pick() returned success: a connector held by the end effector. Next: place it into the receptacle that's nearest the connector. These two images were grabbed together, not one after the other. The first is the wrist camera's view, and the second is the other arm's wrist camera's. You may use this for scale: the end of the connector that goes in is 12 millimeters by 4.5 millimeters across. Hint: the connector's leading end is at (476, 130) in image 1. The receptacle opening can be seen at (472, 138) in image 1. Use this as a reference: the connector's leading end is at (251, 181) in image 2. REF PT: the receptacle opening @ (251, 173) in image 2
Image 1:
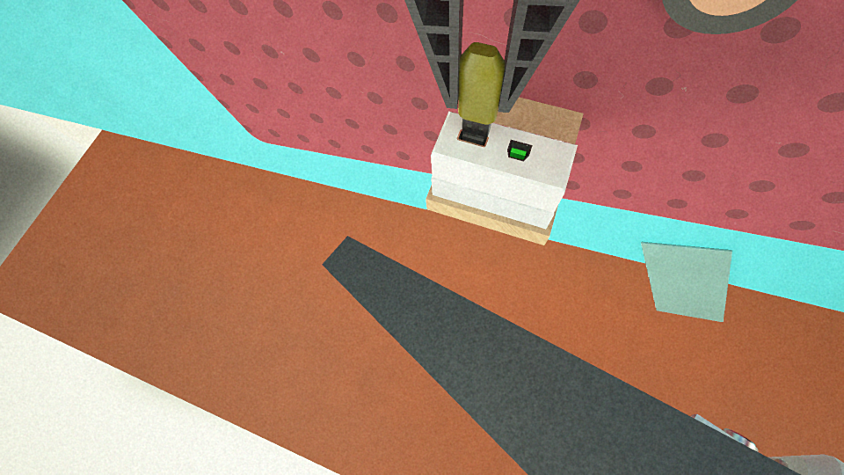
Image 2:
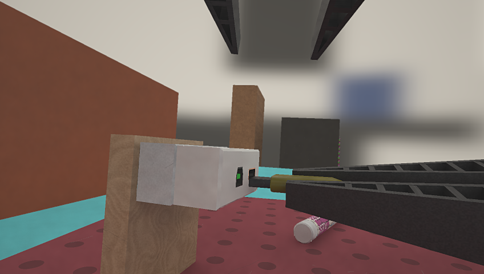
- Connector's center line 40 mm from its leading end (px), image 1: (481, 66)
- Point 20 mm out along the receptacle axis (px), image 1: (475, 109)
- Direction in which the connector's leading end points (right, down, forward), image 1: [0.05, 0.34, 0.94]
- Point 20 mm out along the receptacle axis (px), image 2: (288, 176)
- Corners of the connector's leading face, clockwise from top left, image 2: (248, 178), (254, 176), (254, 184), (248, 186)
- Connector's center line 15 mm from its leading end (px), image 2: (278, 183)
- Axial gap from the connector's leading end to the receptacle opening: 0.2 mm
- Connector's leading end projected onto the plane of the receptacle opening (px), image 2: (251, 181)
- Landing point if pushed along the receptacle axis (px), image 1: (475, 130)
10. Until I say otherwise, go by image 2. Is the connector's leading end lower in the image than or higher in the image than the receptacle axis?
Lower
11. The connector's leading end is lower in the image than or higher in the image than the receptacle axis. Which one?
Lower
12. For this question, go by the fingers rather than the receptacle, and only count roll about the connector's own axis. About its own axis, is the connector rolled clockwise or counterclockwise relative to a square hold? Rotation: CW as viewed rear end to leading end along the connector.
Clockwise
